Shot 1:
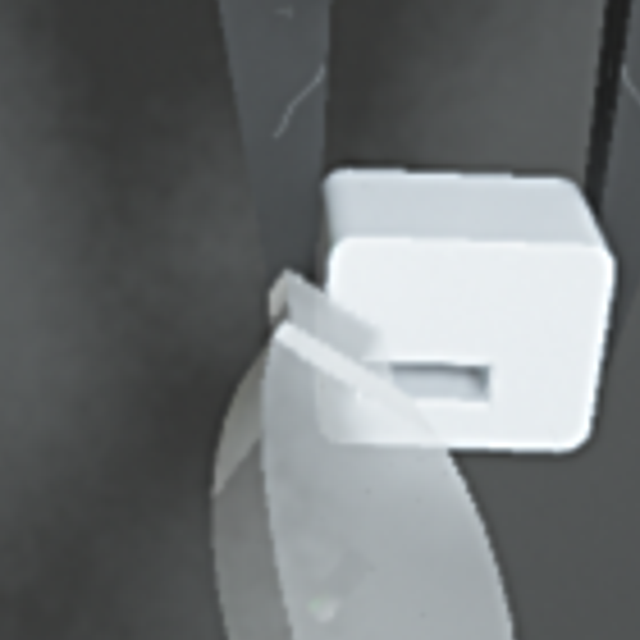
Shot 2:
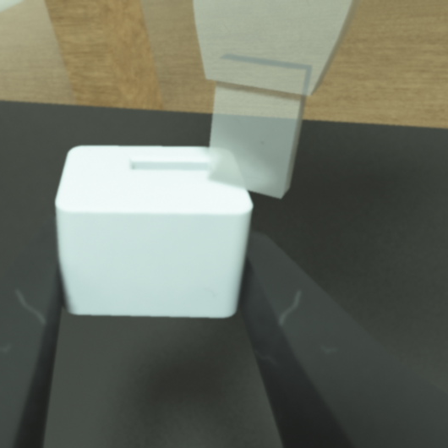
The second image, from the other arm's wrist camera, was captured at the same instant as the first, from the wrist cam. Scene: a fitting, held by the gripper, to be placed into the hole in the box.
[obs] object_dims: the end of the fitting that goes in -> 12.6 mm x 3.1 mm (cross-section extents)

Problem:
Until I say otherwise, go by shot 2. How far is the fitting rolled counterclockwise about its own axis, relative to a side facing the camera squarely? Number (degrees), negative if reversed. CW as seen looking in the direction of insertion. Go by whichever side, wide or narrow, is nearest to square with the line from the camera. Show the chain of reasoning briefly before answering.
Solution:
Across its tip, its midline runs from (212, 176) to (283, 194)
Square to the camera, that would run from (209, 181) to (285, 189)
So it's rolled about 17° clockwise
Final answer: -17

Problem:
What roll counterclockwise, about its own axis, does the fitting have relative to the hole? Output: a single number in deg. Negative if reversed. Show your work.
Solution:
Across its tip, its midline runs from (212, 176) to (283, 194)
Matched to the hole, that would run from (209, 184) to (284, 185)
So it's rolled about 31° clockwise
Final answer: -31

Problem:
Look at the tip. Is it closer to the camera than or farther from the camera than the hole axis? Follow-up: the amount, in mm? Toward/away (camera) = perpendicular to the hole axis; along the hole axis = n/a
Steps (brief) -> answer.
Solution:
Shot 2: tip at (246, 185), hole at (171, 163)
Shot 1: tip at (326, 310), hole at (425, 384)
Let g be the gap along the axis, d the offset away from shot 2's camera, and s the offset to the right in shot 2
s ≈ 12.6 mm
In shot 2 it looks -2.9 mm out along the axis: 0.91 g + 0.42 d - 0.03 s = -2.9
In shot 1 it looks -10.0 mm out along the axis: 0.44 g + 0.81 d - 0.39 s = -10.0
Solving: g = 0.2 mm, d = -6.4 mm
Final answer: closer, 6.4 mm

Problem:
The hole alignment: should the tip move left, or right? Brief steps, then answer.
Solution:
Tip at (246, 185), hole at (171, 163)
Gap along the axis ≈ 0.1 mm
Pushed straight in, it lands at (246, 186)
Its miss has a component of 76.3 px right
Scale that way ≈ 6.05 px/mm
Offset = 76.3 / 6.05 = 12.6 mm
Final answer: left
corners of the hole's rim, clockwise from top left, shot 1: (364, 363), (491, 368), (486, 404), (361, 399)
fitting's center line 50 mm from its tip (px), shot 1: (358, 547)
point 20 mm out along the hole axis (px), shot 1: (445, 470)
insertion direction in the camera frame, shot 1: [-0.03, -0.54, 0.84]
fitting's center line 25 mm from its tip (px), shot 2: (270, 21)
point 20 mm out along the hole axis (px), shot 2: (178, 45)
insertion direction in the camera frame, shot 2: [0.01, 0.85, 0.53]
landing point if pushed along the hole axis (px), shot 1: (326, 309)

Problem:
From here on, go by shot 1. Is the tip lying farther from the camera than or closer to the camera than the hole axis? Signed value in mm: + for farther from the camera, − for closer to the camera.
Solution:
-10.8
